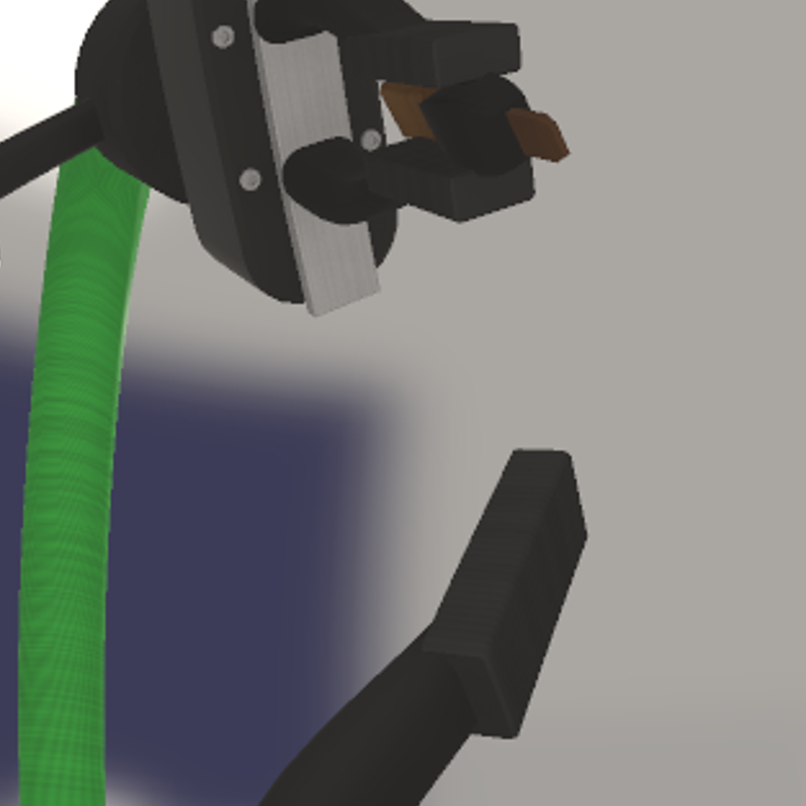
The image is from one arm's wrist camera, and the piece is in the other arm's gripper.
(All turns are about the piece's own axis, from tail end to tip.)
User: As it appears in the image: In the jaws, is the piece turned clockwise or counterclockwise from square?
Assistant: counterclockwise

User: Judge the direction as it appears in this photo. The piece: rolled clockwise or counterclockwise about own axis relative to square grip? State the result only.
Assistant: counterclockwise
